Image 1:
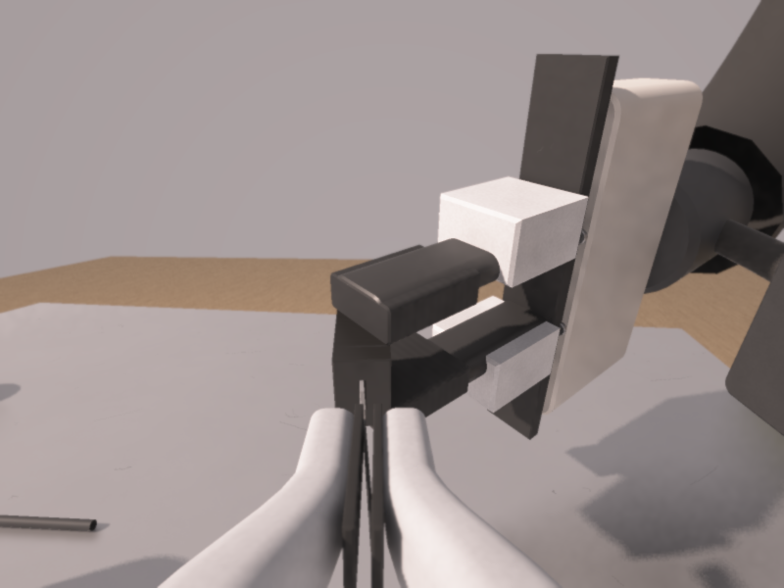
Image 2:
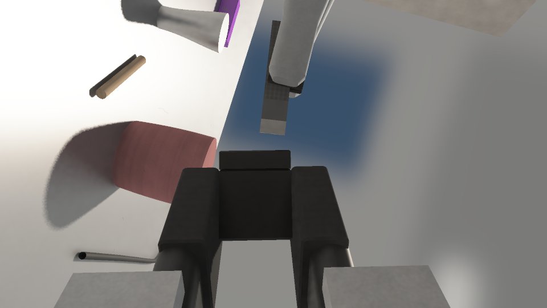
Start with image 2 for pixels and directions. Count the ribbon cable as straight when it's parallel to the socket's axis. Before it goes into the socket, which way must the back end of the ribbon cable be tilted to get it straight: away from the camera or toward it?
The back end must be tilted 3° away from the camera.

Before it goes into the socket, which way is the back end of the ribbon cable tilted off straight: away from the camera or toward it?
The back end is tilted 3° toward the camera.

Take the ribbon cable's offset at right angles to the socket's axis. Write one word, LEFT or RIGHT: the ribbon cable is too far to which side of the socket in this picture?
RIGHT

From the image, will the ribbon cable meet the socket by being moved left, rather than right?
Yes

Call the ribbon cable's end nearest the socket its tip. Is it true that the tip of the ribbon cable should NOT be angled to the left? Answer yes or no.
yes

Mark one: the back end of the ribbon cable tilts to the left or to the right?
right
